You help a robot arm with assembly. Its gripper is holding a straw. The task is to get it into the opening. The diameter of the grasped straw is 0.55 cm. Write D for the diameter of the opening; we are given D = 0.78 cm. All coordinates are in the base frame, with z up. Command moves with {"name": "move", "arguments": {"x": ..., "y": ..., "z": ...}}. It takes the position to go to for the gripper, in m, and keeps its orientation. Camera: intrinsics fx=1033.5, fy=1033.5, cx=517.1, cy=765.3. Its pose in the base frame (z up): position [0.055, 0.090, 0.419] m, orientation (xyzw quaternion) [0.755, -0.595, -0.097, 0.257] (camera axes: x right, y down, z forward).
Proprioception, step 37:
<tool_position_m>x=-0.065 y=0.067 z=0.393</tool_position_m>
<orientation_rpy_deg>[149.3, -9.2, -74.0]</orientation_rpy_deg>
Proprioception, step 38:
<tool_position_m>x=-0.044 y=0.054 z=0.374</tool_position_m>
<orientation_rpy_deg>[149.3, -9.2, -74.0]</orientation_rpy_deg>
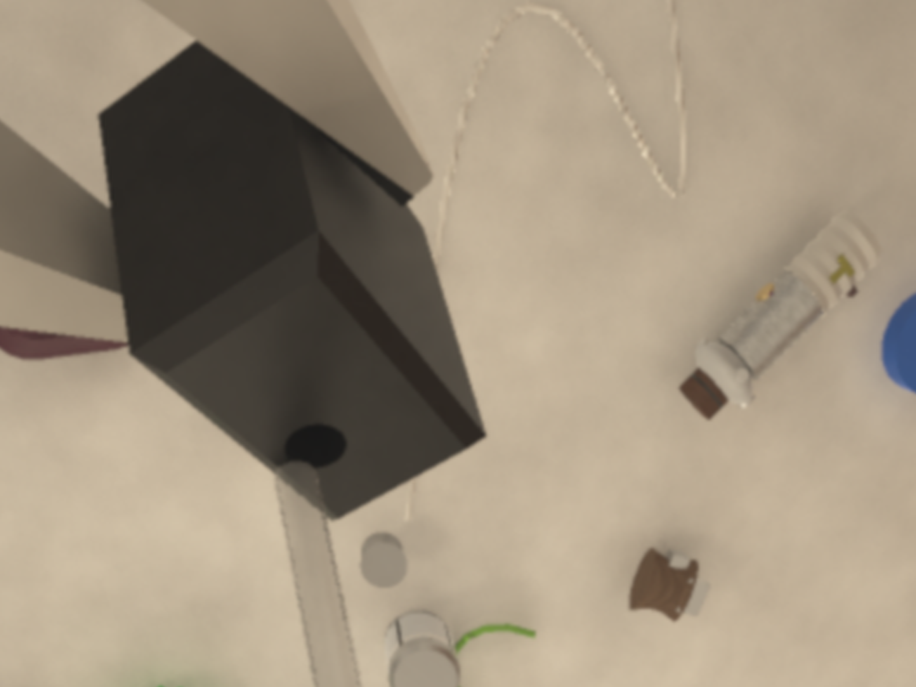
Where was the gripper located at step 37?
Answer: x=-0.065 y=0.067 z=0.393

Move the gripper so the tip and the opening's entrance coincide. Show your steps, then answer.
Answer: Now at x=-0.044 y=0.054 z=0.374
Move by x=0.004 y=-0.002 z=0.001
x: -0.044 + 0.004 = -0.040
y: 0.054 - 0.002 = 0.052
z: 0.374 + 0.001 = 0.375
Answer: {"name": "move", "arguments": {"x": -0.040, "y": 0.052, "z": 0.375}}

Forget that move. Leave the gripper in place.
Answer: {"name": "move", "arguments": {"x": -0.044, "y": 0.054, "z": 0.374}}

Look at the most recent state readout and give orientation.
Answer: [149.3, -9.2, -74.0]
